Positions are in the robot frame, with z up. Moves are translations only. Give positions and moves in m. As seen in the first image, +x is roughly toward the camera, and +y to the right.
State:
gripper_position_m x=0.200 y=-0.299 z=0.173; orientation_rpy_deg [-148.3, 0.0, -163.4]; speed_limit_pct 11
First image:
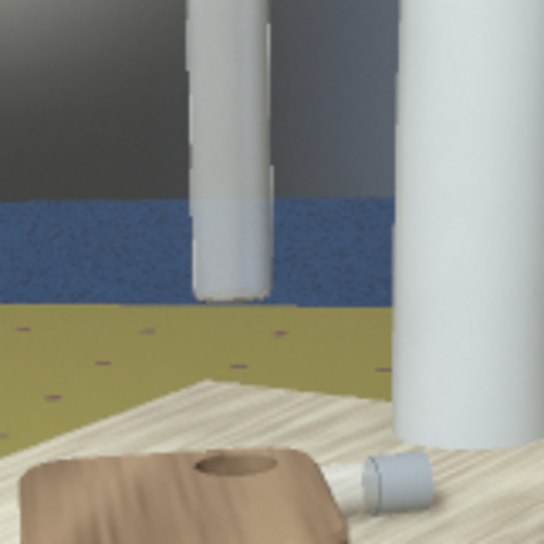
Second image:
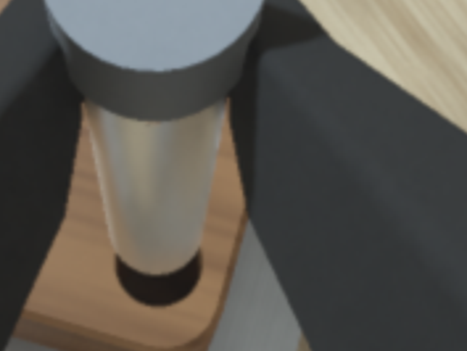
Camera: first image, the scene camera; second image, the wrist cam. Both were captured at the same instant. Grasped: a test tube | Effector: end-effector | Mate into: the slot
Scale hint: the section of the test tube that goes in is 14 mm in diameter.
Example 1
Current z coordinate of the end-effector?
0.173 m
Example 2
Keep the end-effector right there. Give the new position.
x=0.200 y=-0.299 z=0.173
